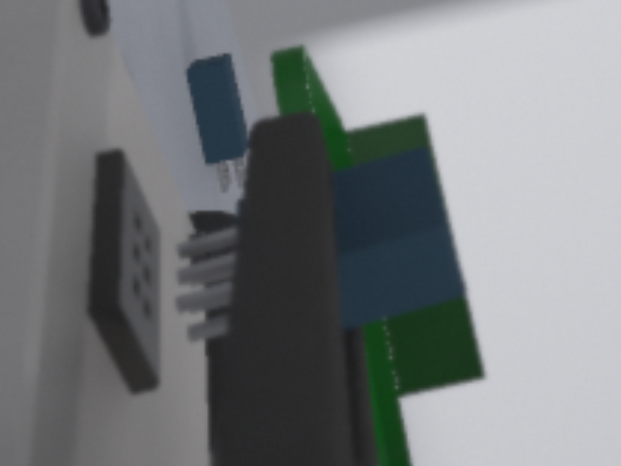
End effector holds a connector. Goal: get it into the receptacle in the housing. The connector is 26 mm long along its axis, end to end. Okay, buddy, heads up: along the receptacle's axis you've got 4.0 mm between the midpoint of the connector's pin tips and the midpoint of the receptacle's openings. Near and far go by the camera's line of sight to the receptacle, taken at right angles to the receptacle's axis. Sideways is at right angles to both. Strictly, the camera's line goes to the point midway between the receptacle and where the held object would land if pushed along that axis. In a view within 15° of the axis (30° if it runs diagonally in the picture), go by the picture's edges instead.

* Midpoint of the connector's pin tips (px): (183, 292)
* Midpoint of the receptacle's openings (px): (142, 264)
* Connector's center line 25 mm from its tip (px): (440, 219)
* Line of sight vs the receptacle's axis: 76.6°
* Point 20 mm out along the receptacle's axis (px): (345, 219)
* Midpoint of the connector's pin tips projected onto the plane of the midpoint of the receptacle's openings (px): (142, 301)
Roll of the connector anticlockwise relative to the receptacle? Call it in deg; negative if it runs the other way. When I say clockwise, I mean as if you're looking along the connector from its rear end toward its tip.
-14.2
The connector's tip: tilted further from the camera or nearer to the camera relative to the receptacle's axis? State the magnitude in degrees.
0.0°
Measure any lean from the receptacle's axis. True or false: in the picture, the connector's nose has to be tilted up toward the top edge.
True
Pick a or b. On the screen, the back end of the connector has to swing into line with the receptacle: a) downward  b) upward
a
